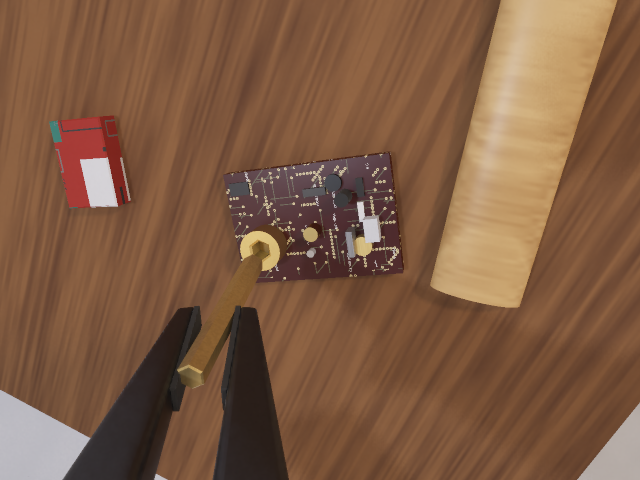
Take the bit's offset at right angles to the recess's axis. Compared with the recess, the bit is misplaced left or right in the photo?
Right

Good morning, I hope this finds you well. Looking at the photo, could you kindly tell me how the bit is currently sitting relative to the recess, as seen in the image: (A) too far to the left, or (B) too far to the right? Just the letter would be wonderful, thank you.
B

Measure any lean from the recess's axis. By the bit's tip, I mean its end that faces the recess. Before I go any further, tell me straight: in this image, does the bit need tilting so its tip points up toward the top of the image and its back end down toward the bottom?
No

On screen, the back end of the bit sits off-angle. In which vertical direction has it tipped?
Down

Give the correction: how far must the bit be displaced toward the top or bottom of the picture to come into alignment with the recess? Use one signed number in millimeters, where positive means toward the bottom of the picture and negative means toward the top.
+3 mm

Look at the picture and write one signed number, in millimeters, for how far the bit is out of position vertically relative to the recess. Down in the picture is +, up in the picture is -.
-3 mm

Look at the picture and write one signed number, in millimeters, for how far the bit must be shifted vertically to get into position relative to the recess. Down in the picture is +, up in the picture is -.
+3 mm

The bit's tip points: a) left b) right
a

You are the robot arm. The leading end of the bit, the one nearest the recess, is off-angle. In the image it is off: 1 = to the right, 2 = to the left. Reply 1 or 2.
2

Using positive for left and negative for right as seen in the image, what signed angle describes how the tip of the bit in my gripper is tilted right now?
6°

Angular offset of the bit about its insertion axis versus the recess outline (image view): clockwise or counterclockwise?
clockwise

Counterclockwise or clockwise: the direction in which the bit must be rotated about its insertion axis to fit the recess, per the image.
counterclockwise
